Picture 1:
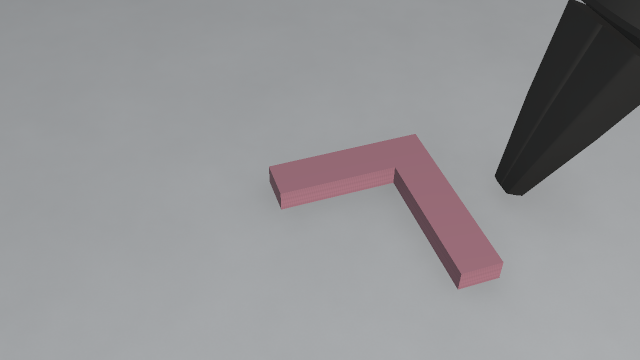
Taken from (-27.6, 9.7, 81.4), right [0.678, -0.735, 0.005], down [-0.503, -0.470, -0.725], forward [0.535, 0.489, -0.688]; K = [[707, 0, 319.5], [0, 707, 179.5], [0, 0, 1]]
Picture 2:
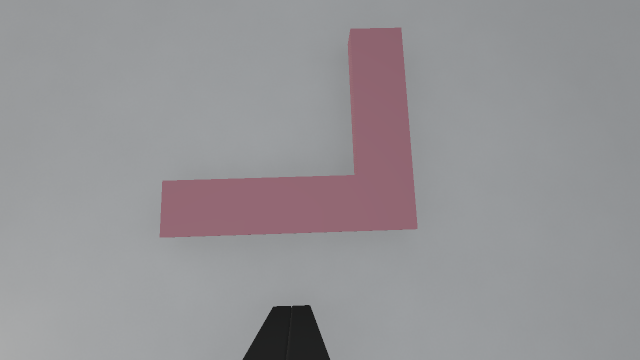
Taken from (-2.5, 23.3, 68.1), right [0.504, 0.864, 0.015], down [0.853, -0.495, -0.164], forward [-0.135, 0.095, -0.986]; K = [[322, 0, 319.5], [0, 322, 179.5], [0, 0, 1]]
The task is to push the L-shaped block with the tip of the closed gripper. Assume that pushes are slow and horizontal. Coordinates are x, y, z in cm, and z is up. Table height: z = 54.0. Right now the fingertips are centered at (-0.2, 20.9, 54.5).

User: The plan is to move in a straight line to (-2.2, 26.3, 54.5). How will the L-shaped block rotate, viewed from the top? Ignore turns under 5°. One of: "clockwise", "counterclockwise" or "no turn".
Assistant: counterclockwise
